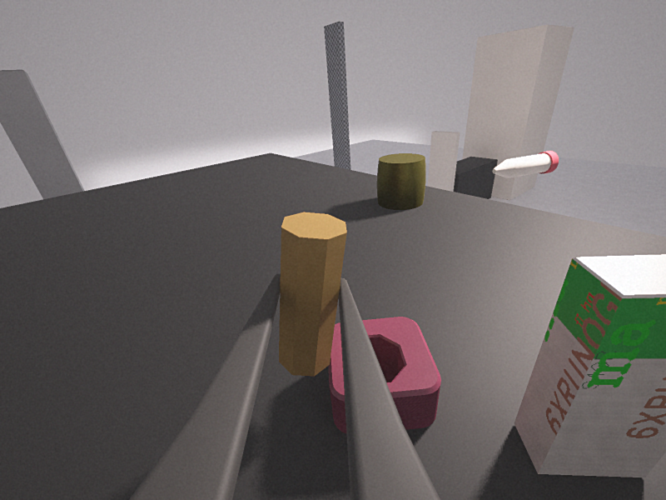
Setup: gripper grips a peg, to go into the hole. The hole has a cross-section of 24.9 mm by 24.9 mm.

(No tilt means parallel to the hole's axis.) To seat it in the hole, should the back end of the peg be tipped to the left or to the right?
left
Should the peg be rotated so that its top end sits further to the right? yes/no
no
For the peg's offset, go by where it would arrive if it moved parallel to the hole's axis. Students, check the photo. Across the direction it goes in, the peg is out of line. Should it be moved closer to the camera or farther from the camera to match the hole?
Closer
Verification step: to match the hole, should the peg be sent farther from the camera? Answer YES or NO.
NO
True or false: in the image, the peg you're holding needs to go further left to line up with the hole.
False
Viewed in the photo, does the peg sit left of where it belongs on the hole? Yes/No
Yes
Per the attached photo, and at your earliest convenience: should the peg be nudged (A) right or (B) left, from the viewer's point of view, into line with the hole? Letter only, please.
A
